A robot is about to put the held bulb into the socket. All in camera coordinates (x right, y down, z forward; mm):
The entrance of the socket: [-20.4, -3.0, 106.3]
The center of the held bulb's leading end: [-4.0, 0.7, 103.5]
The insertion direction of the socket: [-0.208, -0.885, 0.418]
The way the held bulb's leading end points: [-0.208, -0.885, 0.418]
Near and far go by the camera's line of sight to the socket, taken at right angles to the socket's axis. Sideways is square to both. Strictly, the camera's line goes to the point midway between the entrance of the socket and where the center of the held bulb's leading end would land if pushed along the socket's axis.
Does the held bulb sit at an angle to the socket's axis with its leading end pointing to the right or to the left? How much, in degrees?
0 degrees
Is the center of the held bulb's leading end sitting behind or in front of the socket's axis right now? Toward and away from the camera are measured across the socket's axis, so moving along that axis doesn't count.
in front
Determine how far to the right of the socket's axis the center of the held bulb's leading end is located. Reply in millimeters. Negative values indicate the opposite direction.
15
